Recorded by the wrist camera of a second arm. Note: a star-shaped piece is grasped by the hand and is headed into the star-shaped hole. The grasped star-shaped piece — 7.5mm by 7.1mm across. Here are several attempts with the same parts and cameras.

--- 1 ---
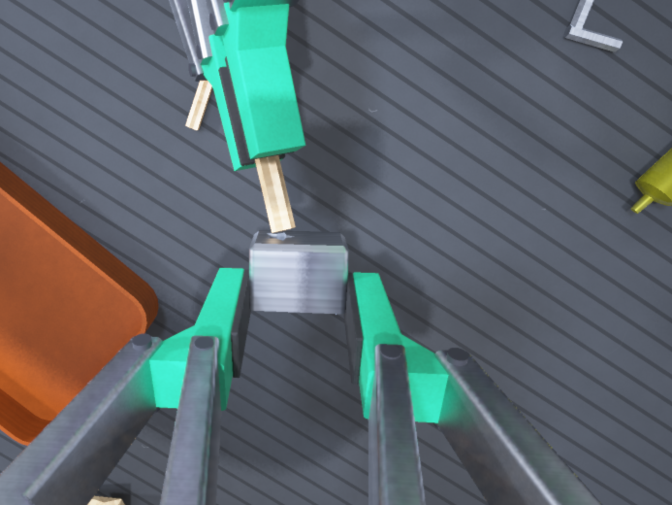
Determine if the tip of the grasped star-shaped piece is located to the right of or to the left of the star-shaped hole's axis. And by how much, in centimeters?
right, 0.14 cm
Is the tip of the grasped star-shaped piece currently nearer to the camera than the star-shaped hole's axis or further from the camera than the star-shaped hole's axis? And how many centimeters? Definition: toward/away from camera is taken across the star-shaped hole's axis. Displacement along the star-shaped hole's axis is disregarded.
0.00 cm
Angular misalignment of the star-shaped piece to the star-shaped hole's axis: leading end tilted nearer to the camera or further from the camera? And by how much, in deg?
nearer, 15°
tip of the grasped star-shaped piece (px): [283, 229]
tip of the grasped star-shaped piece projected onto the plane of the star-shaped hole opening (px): [283, 236]
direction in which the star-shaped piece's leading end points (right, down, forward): [0.23, 0.97, 0.00]
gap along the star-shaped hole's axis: 0.21 cm

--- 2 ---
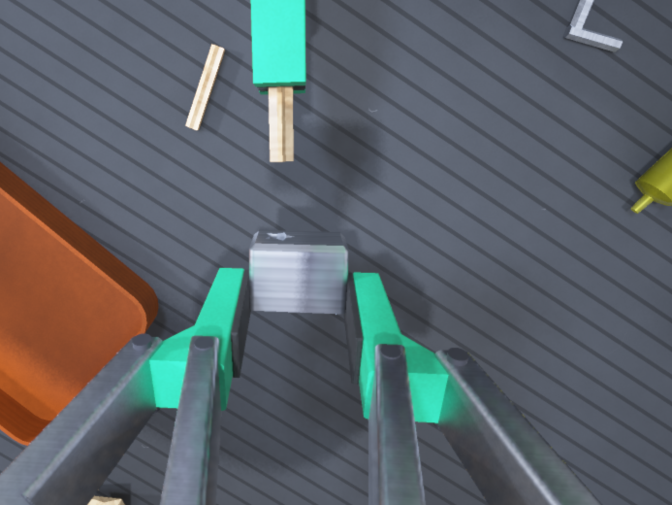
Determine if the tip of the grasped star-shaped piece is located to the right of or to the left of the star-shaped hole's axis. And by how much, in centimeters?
right, 0.04 cm
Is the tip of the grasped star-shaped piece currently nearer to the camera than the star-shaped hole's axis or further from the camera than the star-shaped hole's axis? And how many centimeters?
further, 1.08 cm
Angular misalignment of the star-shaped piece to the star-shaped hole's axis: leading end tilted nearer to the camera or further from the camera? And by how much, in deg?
nearer, 7°
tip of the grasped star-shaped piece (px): [281, 161]
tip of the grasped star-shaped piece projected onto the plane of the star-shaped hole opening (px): [280, 227]
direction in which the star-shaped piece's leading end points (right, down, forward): [0.02, 0.99, 0.15]
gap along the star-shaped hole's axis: 2.19 cm

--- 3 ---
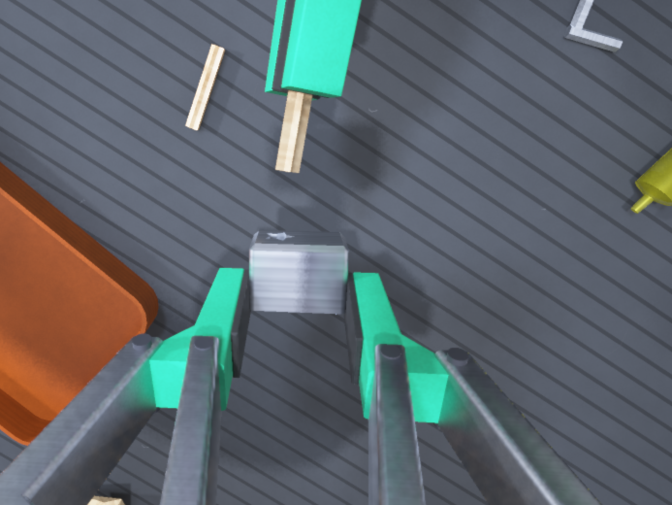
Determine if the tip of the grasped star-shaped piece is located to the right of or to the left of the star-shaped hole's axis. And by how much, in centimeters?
right, 0.18 cm
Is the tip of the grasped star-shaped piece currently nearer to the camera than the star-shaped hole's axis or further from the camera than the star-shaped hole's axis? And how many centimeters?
nearer, 0.03 cm
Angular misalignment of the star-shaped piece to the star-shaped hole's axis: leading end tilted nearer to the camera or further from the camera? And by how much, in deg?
nearer, 5°
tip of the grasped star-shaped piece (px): [286, 170]
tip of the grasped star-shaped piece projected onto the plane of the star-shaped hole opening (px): [284, 236]
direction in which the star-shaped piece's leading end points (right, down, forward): [-0.16, 0.97, 0.17]
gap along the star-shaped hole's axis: 2.04 cm

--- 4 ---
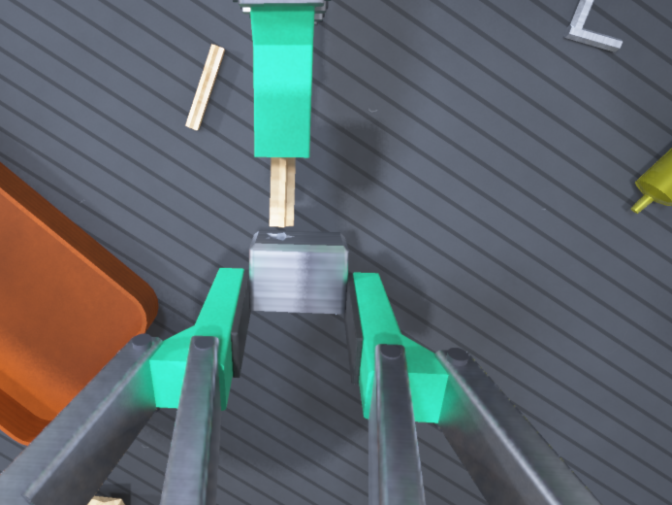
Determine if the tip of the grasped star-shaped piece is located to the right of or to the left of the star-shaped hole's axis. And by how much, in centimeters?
right, 0.04 cm
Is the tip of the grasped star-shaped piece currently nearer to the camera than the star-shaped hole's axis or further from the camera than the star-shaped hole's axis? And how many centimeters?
nearer, 0.17 cm
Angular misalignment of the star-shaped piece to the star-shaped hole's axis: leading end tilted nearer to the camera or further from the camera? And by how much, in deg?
nearer, 5°
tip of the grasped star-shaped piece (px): [280, 225]
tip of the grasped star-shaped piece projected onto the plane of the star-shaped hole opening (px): [280, 237]
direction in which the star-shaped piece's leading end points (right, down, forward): [-0.02, 0.98, 0.18]
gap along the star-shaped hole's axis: 0.40 cm

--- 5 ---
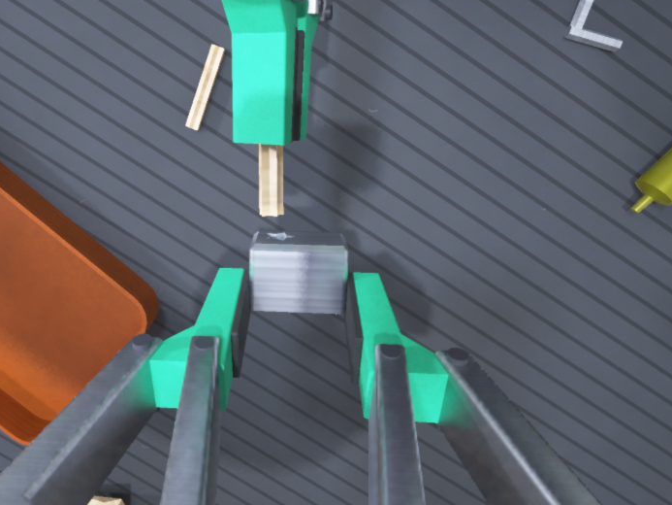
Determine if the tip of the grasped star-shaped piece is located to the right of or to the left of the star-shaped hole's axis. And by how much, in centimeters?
left, 0.26 cm
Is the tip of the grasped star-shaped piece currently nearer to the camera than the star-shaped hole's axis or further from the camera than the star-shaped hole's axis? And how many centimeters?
further, 0.10 cm
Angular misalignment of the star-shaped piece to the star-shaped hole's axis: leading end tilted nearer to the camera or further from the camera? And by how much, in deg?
nearer, 7°
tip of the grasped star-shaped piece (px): [271, 214]
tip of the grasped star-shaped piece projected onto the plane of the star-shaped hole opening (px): [270, 235]
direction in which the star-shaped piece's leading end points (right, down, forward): [0.01, 0.99, 0.15]
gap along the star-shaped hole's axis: 0.66 cm

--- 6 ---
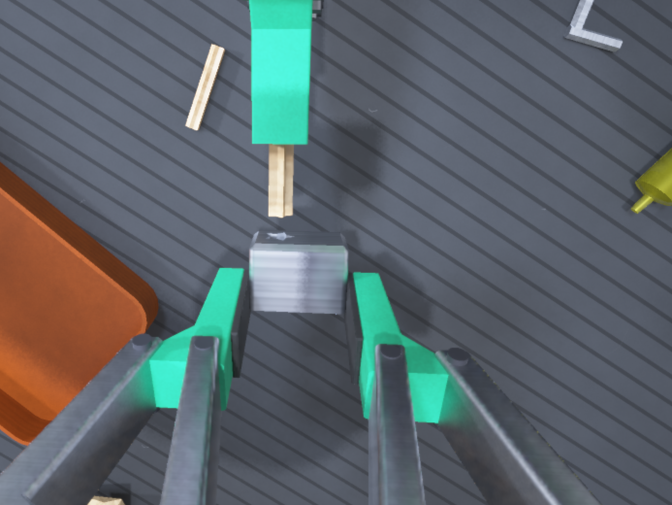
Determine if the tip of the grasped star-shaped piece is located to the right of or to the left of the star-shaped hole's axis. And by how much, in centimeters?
0.00 cm
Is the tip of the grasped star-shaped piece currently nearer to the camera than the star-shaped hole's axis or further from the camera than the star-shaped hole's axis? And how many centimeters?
0.00 cm
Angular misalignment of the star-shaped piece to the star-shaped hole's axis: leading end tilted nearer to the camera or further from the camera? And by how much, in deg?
0°
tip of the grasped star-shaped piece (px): [279, 214]
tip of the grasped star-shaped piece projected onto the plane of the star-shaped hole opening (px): [278, 236]
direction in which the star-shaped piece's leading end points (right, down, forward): [-0.01, 0.96, 0.26]
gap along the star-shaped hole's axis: 0.69 cm

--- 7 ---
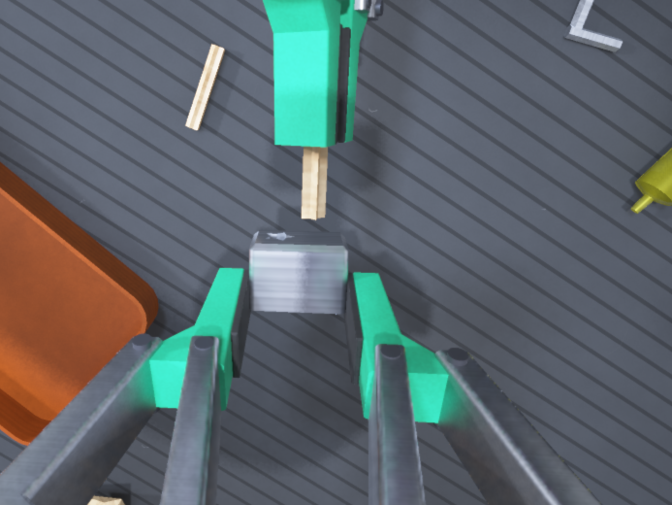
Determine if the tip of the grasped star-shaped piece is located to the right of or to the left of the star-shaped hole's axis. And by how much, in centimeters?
right, 1.01 cm
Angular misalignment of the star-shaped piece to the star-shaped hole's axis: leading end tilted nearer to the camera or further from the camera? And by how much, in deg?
0°
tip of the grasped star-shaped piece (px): [312, 216]
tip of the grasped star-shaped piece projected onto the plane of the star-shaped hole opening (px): [311, 236]
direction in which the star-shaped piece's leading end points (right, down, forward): [-0.01, 0.96, 0.26]
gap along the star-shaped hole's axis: 0.64 cm

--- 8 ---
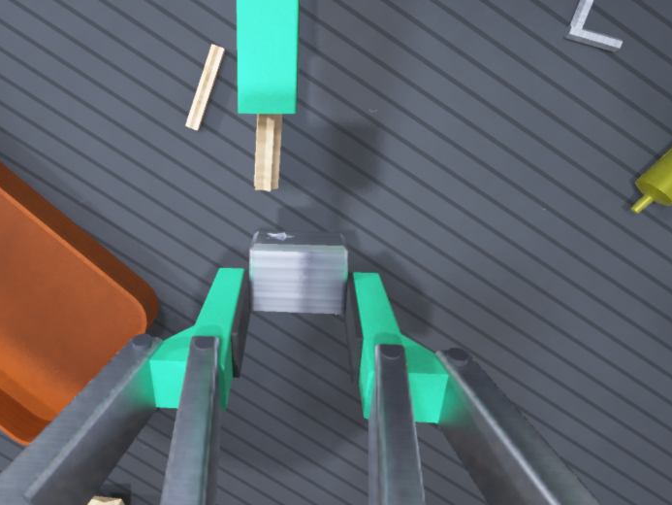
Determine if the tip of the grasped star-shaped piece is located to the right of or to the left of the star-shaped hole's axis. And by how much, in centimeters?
left, 0.44 cm
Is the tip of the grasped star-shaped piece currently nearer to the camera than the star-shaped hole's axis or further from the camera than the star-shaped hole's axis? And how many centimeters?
further, 0.05 cm
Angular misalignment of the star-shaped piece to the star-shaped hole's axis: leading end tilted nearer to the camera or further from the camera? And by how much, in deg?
further, 5°
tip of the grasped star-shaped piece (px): [265, 188]
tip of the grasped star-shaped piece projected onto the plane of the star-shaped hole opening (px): [264, 235]
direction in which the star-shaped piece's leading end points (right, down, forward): [-0.05, 0.94, 0.34]
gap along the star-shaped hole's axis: 1.50 cm
